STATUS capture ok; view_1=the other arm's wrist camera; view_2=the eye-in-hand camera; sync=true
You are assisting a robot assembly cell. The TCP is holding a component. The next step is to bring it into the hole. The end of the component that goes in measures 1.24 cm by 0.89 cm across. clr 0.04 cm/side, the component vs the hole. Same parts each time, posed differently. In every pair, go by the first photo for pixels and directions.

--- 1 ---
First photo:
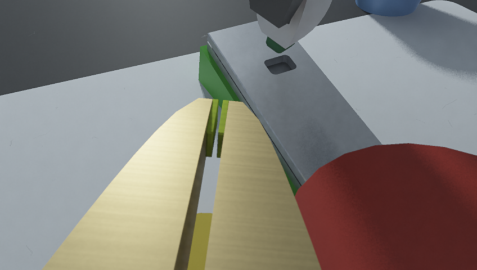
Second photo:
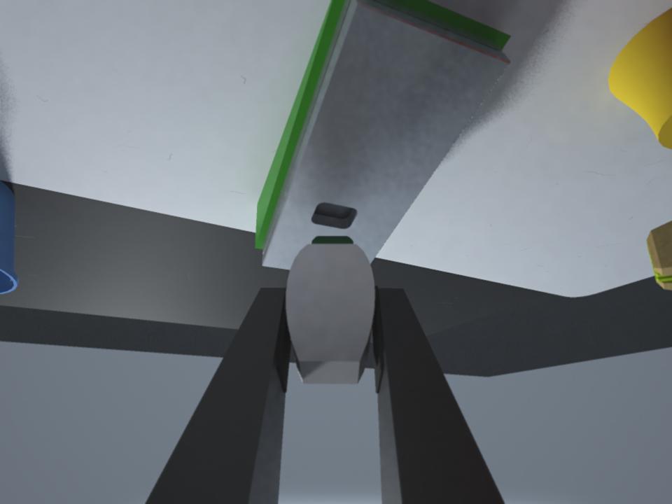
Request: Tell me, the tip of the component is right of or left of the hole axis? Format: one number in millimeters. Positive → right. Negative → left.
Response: -2
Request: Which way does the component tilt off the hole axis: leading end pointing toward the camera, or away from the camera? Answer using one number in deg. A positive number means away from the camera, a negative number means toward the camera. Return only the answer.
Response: -4
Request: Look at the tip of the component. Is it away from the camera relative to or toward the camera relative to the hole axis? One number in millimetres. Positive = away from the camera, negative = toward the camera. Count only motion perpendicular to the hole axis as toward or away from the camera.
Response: 3
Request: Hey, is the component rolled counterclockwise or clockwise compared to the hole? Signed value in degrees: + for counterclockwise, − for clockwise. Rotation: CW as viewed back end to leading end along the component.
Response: 21
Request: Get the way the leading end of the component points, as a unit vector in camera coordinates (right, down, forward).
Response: [-0.20, 0.62, 0.76]
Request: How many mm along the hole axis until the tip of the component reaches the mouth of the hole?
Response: 9 mm

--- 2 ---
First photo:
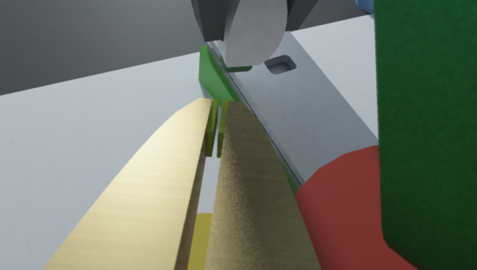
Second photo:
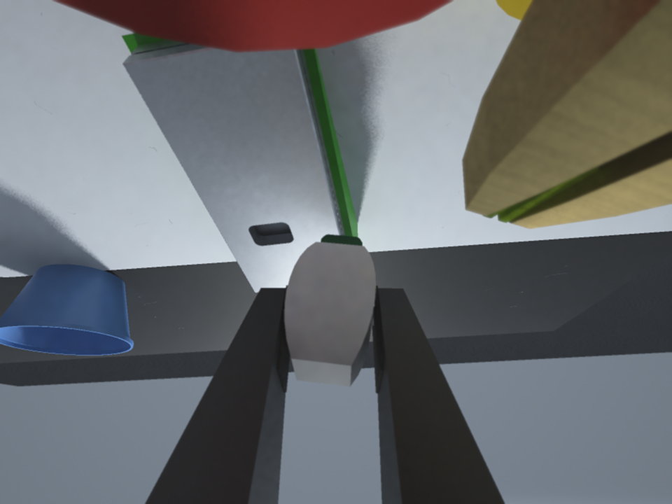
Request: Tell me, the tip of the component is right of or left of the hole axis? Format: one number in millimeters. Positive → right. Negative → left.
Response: -19
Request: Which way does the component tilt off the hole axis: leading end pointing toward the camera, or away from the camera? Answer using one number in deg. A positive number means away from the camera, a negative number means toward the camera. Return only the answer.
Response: -4
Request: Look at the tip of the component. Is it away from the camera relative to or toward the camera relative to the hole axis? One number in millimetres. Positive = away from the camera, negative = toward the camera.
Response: -13
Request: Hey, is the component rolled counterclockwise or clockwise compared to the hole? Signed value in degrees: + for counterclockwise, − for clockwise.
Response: -9
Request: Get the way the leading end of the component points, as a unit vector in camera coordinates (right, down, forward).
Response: [-0.21, 0.62, 0.75]
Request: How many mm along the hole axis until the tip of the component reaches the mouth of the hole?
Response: 7 mm

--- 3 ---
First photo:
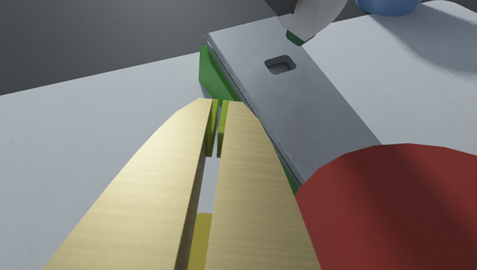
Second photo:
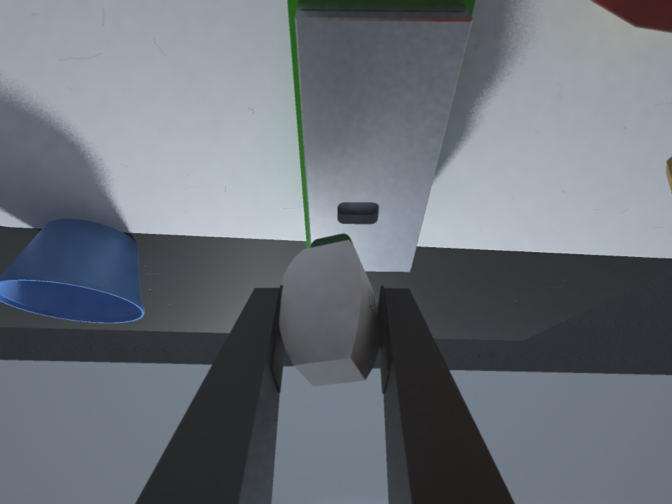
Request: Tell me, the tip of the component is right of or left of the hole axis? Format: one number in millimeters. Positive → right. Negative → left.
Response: 5
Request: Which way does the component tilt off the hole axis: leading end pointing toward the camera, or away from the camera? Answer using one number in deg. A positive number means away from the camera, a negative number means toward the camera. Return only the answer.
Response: 0
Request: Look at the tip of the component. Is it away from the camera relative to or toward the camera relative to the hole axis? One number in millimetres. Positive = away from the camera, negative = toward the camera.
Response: 6
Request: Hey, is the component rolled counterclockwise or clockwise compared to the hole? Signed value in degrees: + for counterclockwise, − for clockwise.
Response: 18
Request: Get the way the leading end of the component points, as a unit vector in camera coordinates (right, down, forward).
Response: [-0.11, 0.59, 0.80]
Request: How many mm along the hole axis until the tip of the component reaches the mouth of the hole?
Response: 13 mm
